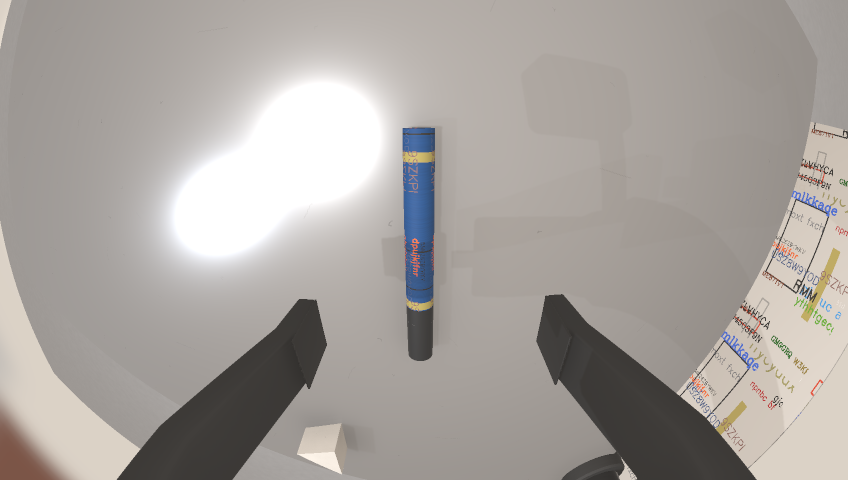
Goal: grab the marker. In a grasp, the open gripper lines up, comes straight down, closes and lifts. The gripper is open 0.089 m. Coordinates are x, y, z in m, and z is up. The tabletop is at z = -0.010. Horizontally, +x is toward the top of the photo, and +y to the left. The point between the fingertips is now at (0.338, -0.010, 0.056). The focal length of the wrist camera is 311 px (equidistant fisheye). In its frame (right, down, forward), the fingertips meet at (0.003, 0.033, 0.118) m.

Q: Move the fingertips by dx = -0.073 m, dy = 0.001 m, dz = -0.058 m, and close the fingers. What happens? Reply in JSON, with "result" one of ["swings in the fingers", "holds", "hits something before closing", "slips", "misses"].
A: {"result": "holds"}

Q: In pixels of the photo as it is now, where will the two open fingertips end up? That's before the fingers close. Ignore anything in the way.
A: (362, 357) and (492, 355)

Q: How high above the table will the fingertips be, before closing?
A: 0.008 m

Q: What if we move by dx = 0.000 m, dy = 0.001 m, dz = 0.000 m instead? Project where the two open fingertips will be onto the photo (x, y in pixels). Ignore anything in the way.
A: (320, 323) and (539, 319)

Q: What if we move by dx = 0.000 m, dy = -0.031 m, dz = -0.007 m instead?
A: (399, 315) and (597, 305)

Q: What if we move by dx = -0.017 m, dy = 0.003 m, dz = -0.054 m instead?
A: (348, 290) and (502, 288)
